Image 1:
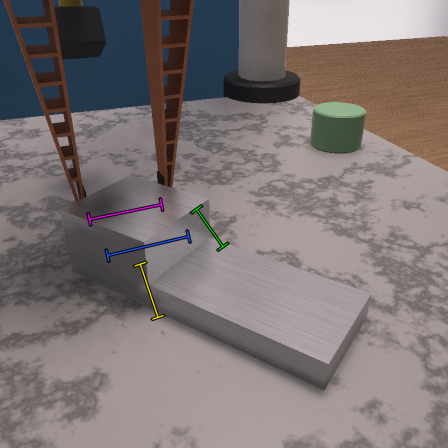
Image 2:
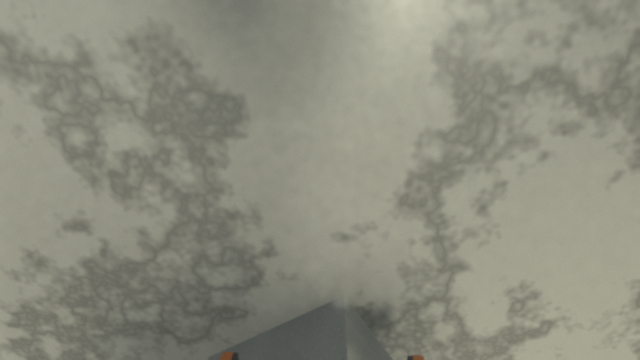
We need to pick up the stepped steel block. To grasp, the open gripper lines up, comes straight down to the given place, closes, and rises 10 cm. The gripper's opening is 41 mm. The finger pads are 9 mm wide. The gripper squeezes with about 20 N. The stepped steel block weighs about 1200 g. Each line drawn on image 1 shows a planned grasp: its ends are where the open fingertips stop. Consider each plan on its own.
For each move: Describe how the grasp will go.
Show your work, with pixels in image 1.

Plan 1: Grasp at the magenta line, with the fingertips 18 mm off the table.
Open fingertips: (89, 219) and (161, 204)
Way in: clear.
The fingers overlap it by 19 mm from their tips.
They meet a corner or a slope.
That's too steep for friction to hold.
Answer: It slips out as the fingers close.

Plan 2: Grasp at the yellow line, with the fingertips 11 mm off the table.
Open fingertips: (140, 264) and (158, 317)
Way in: a finger hits the stepped steel block at (125, 219).
Answer: A finger hits the stepped steel block on the way in.
